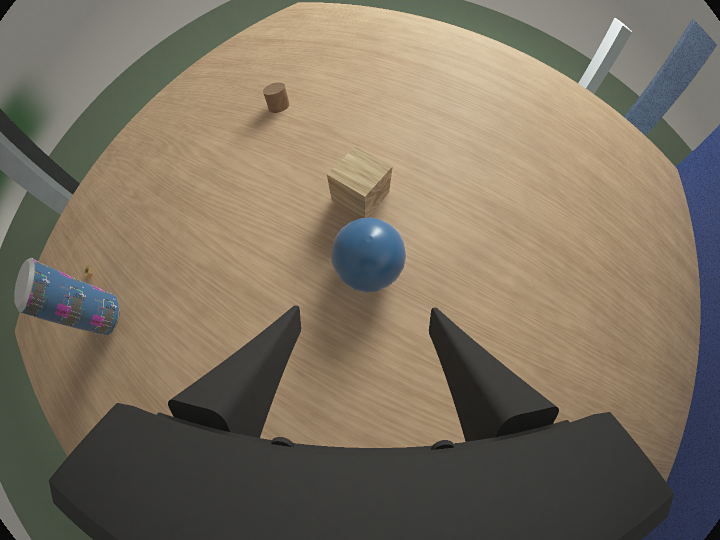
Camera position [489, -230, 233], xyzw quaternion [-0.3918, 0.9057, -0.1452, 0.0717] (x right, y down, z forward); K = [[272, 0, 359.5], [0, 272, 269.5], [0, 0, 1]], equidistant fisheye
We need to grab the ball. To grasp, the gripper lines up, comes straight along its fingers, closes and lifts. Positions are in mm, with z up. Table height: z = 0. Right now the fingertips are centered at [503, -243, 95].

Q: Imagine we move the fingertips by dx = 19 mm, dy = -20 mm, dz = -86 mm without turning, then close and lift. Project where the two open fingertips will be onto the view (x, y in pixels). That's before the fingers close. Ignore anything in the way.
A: [327, 301] and [406, 302]

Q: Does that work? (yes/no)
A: no

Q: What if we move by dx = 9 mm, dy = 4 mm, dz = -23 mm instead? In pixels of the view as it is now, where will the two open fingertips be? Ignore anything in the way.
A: [295, 316] and [406, 319]

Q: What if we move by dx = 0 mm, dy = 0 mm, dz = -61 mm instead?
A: [319, 330] and [410, 332]

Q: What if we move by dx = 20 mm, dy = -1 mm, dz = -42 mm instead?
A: [297, 305] and [395, 307]

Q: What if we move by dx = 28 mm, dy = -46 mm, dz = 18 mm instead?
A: [327, 212] and [455, 215]
